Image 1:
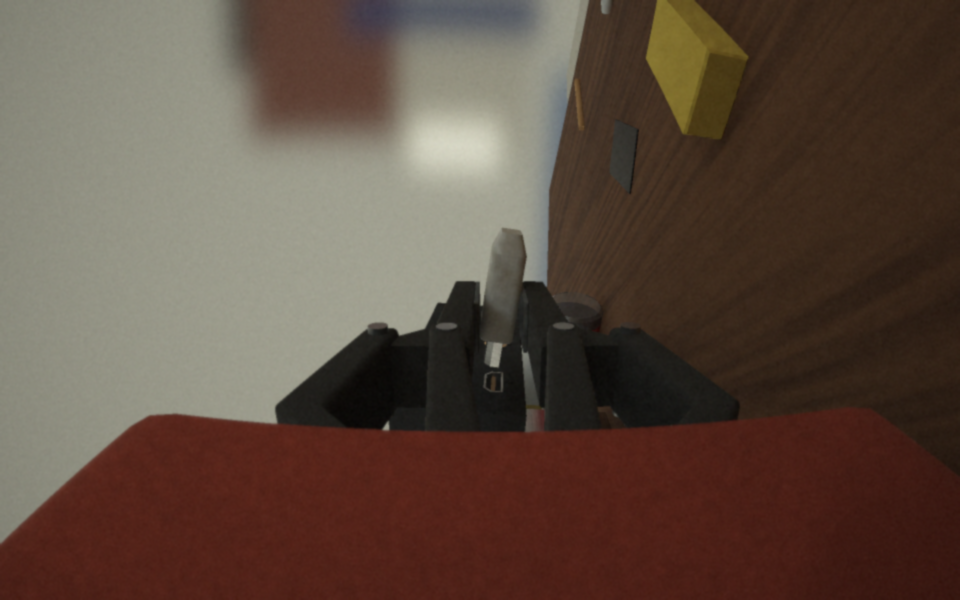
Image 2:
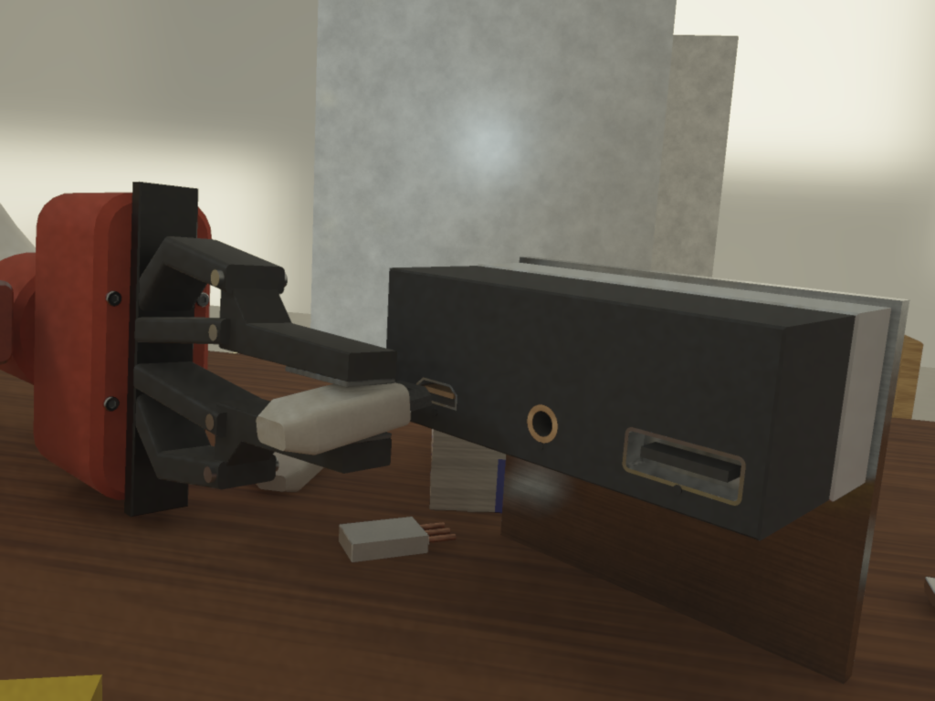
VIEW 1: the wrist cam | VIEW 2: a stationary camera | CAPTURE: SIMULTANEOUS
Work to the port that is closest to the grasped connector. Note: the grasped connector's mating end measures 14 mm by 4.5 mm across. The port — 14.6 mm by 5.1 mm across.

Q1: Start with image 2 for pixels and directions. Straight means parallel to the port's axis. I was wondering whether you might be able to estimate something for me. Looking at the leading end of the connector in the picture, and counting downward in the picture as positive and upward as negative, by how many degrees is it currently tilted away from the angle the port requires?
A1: -5.0°
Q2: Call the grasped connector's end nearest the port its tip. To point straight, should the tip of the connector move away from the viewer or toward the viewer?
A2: away
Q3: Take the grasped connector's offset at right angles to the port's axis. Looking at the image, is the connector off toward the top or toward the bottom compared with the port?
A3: It's off toward the top of the image.
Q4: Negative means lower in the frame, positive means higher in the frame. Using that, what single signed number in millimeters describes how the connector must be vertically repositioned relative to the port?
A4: -1 mm
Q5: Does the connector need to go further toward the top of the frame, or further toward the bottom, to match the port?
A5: Further toward the bottom
